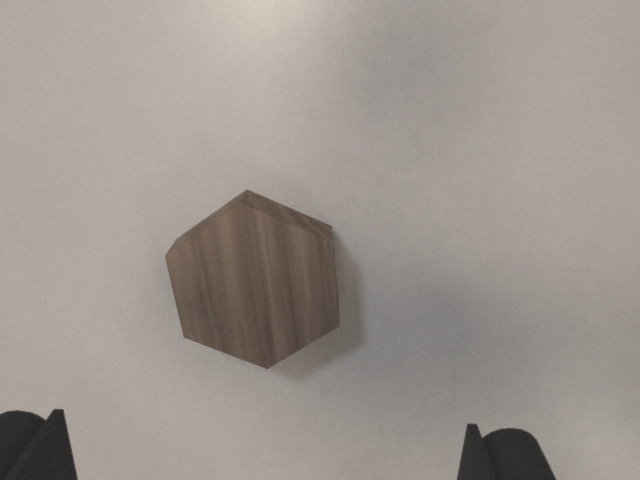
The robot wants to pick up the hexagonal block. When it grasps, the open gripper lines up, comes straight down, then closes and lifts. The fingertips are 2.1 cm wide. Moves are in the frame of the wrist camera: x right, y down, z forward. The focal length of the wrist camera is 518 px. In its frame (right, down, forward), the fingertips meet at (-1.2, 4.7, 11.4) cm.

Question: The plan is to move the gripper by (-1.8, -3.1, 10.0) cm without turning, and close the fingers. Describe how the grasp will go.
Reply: It's held firmly, and lifts cleanly.

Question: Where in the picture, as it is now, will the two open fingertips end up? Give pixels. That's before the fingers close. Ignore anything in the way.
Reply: (144, 275) and (350, 282)

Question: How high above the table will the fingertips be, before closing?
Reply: 1.1 cm
